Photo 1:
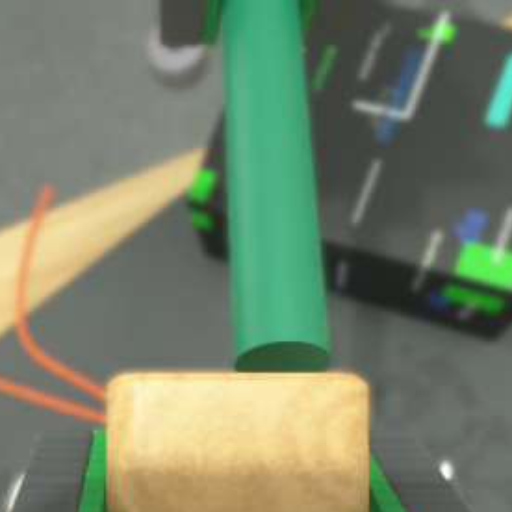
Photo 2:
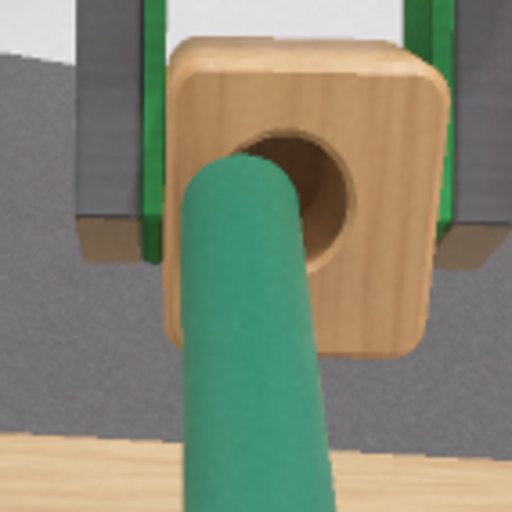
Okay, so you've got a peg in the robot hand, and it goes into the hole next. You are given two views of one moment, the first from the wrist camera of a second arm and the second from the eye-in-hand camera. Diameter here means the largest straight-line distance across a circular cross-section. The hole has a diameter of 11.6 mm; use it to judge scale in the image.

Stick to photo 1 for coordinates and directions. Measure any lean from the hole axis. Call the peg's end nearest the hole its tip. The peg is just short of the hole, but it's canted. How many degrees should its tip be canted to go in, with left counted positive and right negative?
+2.4°
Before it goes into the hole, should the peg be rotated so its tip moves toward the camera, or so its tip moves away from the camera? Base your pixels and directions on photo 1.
It should be rotated so its tip moves away from the camera.
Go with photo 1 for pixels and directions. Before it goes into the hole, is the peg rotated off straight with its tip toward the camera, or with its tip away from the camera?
It's rotated with its tip toward the camera.
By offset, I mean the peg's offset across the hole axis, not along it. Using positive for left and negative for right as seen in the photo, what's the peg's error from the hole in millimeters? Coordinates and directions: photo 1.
-3.9 mm
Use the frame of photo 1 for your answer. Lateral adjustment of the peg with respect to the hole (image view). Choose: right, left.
Left
